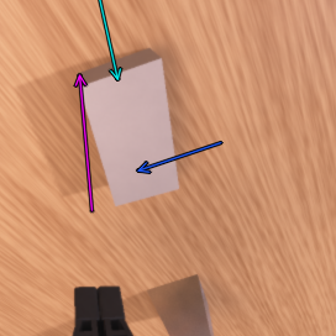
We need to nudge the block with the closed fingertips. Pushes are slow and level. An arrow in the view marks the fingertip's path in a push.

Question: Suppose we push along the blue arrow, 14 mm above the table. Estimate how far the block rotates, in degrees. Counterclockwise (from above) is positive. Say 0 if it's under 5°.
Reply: -39

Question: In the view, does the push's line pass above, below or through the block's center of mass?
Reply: Below it

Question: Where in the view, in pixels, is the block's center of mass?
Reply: [130, 134]

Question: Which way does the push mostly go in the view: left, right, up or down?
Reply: left

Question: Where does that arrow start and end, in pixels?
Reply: From [221, 142] to [138, 170]
